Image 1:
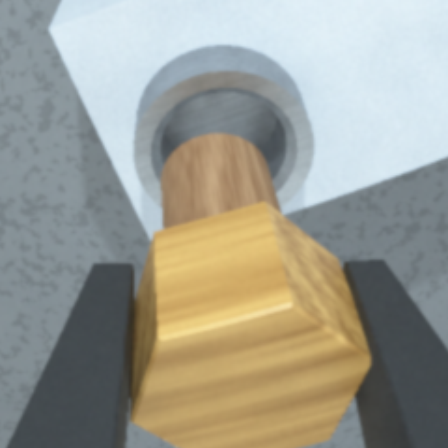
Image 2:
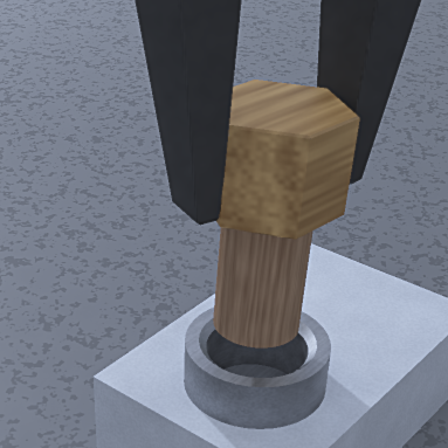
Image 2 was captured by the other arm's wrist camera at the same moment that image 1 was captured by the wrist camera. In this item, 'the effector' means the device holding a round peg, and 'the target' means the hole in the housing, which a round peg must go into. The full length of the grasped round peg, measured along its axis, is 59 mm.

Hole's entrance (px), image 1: (224, 154)
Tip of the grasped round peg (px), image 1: (215, 181)
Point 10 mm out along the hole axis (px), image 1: (227, 179)
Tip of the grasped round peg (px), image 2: (256, 323)
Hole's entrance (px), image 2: (257, 341)
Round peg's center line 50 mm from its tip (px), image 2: (276, 141)
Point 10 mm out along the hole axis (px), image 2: (259, 310)
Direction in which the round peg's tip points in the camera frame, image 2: [-0.03, 0.82, 0.57]
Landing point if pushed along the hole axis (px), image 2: (254, 347)
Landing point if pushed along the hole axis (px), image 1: (213, 161)
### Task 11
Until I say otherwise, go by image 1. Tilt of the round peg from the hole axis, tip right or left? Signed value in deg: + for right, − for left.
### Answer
-2.7
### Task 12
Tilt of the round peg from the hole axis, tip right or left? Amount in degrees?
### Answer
Left, 2.7°
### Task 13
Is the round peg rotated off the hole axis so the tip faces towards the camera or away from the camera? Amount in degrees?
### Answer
Away, 0.3°
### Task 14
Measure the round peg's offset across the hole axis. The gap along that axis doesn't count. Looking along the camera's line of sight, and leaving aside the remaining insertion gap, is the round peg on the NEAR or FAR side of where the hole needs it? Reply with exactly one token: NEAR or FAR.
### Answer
FAR
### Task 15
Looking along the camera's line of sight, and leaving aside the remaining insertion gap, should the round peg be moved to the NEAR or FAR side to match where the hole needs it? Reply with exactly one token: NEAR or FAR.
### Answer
NEAR
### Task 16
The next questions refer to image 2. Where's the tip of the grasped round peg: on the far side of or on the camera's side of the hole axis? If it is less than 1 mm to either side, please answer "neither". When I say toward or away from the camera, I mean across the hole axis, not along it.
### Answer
Camera's side
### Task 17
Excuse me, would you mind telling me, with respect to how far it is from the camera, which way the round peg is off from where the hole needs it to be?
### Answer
Too near the camera
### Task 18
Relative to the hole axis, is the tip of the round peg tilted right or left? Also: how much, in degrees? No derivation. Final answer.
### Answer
Left, 1.8°
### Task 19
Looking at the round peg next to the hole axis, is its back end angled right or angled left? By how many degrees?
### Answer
Right, 1.8°
